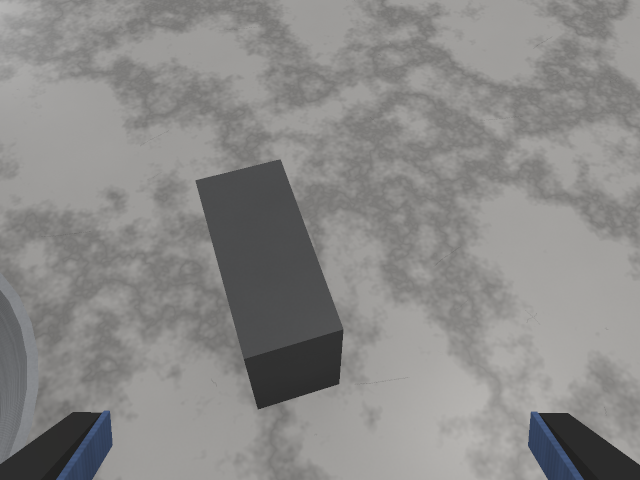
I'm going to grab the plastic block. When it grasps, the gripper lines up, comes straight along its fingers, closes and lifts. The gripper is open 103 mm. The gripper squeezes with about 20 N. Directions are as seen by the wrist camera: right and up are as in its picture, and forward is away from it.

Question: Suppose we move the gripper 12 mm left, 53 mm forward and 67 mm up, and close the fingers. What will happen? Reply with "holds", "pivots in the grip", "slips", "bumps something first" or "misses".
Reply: misses
